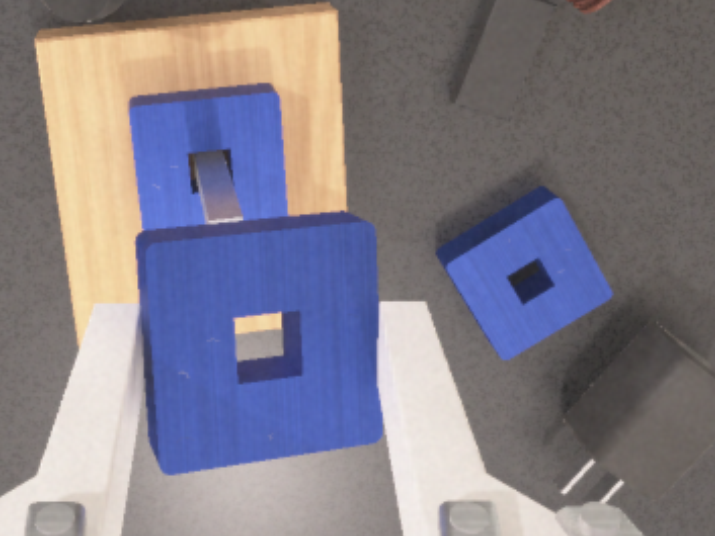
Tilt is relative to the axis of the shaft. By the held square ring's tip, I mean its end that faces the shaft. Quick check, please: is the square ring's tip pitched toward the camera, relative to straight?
No
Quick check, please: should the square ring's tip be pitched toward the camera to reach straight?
Yes
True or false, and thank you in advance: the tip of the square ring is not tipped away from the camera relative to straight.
False
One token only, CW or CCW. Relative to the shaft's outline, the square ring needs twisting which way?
CCW
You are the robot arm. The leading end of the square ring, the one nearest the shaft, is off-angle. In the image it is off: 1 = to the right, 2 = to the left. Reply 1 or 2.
2
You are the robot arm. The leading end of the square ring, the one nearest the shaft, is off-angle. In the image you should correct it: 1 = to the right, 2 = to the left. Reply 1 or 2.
1
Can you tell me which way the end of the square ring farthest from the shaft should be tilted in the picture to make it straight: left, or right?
Left
